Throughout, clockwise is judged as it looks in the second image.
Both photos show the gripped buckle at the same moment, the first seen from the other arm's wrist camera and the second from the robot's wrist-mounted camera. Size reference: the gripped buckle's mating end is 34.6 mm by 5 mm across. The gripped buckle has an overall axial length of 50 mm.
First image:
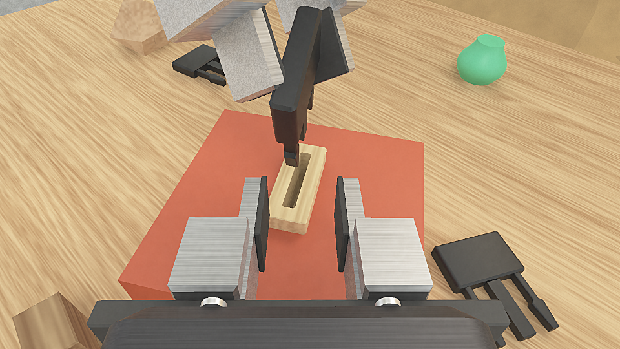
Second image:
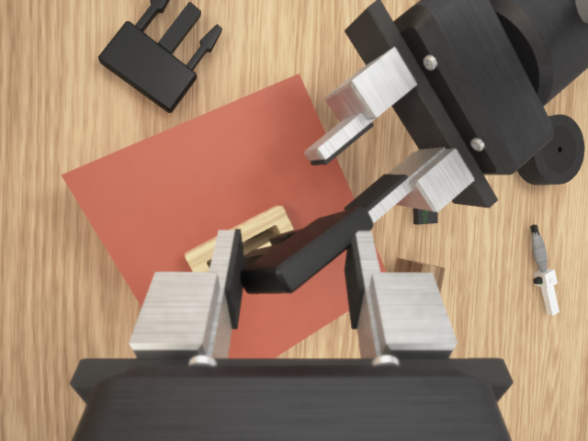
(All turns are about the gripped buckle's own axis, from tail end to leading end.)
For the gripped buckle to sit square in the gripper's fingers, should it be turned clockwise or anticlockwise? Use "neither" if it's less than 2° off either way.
clockwise
